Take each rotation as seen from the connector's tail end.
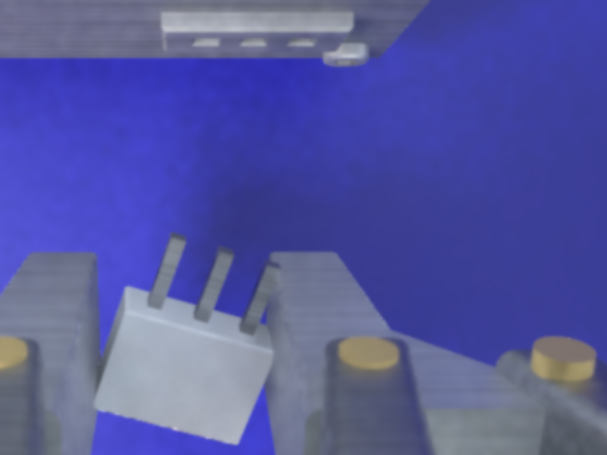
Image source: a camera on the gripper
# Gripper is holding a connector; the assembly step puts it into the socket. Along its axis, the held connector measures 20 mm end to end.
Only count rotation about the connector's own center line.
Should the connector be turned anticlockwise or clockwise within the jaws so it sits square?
Anticlockwise
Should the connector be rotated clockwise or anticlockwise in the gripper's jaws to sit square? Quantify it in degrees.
Anticlockwise, 2 deg
